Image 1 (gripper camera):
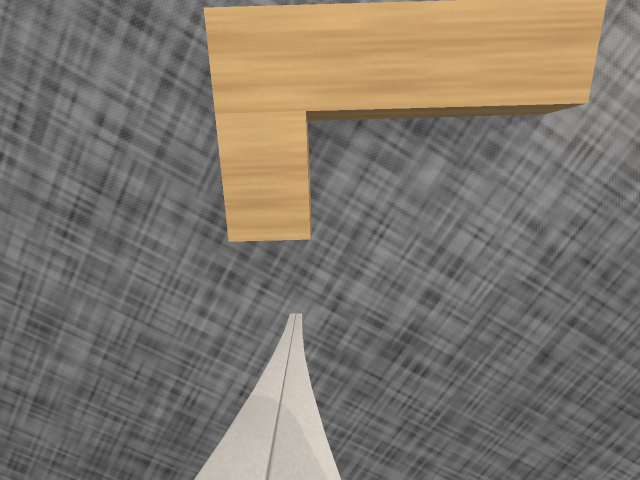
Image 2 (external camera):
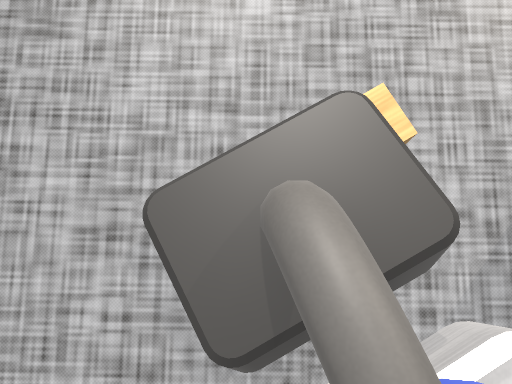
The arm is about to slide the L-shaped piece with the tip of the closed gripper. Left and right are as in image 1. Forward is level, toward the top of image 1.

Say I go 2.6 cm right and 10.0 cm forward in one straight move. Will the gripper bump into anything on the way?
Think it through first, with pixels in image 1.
Path of the gripper's tip: (296, 324) to (378, 24)
Height above the table: 1.1 cm to 1.1 cm
After 3.1 cm, a finger hits the L-shaped piece at (309, 237).
Answer: Yes.
